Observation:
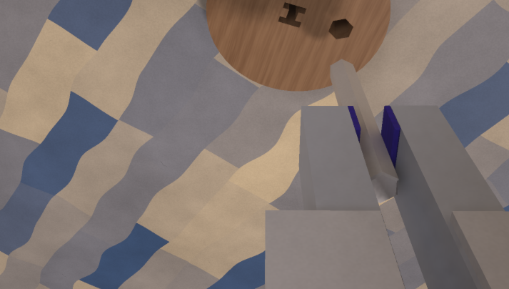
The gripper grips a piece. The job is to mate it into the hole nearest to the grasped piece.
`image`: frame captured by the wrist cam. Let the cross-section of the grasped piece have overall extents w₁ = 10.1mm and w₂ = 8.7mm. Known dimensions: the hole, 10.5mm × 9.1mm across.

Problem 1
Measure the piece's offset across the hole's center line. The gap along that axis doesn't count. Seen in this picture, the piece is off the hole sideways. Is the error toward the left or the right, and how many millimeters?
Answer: Toward the left, 0.7 mm
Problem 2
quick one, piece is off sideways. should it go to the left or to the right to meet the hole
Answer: to the right
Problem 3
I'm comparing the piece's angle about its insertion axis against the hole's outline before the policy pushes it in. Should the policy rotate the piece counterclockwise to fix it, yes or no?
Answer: No.
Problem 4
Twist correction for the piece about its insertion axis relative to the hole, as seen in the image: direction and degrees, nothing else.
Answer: clockwise 20°
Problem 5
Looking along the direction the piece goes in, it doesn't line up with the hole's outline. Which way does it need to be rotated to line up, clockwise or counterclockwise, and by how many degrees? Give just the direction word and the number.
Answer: clockwise 20
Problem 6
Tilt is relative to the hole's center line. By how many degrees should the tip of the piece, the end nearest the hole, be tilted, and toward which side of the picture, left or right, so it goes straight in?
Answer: 6° to the right
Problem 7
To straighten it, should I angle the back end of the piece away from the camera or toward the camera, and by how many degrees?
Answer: Away from the camera, 12 degrees
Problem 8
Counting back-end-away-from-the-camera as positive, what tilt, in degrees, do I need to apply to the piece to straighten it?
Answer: 12 degrees
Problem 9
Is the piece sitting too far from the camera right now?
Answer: Yes
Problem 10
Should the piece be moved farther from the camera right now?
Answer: No
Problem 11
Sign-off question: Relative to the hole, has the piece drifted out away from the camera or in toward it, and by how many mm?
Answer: Out away from the camera, 1.7 mm
